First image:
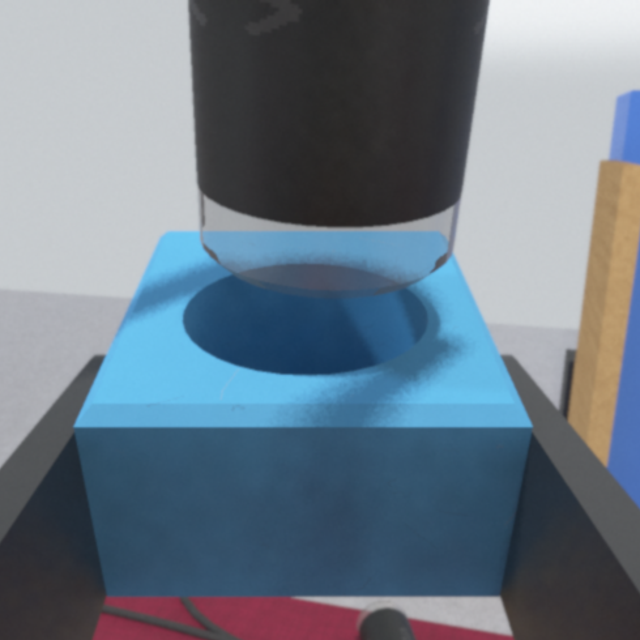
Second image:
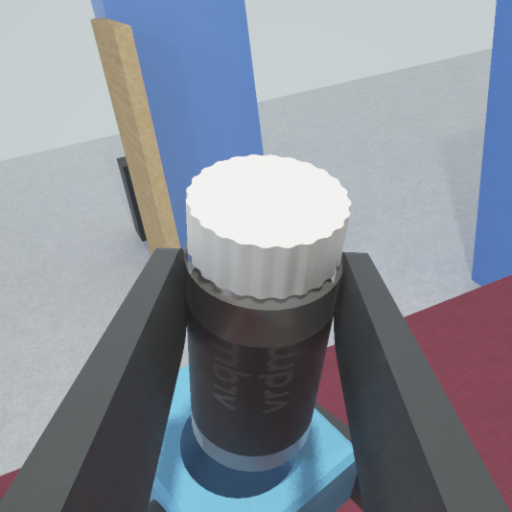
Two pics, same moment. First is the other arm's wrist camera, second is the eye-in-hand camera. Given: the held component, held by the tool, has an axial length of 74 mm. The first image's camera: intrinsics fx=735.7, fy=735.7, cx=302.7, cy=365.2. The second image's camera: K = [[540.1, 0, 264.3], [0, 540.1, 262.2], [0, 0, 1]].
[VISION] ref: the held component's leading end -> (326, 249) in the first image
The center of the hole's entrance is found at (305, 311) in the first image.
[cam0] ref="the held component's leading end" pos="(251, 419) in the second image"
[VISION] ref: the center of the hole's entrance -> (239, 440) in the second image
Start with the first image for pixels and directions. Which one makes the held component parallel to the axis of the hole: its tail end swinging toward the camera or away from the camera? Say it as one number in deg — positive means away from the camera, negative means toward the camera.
0.8

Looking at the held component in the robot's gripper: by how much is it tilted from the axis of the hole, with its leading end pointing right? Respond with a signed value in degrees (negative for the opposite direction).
-1.6

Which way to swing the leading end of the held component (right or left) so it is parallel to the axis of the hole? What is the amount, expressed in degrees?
Right, 1.6 degrees

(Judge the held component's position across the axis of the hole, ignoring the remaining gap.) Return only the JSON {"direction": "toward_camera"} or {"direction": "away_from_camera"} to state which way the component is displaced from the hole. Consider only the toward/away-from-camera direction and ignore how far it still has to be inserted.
{"direction": "toward_camera"}

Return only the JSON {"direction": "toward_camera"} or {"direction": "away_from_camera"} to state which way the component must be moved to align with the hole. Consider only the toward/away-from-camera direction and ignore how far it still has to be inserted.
{"direction": "away_from_camera"}

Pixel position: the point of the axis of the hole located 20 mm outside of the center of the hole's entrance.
(305, 170)

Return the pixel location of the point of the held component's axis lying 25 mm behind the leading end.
(335, 44)

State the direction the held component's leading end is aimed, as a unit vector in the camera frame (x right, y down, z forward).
[-0.03, 0.85, 0.53]

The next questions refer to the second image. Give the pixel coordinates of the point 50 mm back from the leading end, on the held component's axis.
(261, 289)

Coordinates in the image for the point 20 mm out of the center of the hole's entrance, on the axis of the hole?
(239, 399)

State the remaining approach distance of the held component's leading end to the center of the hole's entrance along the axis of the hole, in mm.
10.0 mm

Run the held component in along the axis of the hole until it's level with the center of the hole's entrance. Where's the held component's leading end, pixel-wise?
(250, 439)

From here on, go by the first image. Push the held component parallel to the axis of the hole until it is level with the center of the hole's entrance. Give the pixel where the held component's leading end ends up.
(324, 317)
